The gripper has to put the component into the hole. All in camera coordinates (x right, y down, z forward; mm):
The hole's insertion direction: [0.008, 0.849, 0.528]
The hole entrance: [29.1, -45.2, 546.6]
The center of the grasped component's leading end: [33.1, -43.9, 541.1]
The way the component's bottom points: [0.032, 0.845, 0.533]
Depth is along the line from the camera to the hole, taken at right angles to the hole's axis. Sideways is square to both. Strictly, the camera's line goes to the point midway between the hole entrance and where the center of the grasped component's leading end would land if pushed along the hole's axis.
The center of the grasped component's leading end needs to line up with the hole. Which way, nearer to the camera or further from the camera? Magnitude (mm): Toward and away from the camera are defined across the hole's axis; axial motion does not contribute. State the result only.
5 mm further
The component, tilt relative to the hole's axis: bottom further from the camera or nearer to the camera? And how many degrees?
0.5° further
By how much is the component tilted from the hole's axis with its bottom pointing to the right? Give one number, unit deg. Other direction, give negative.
+1.3
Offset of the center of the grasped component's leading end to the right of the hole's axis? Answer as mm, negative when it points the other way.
+4
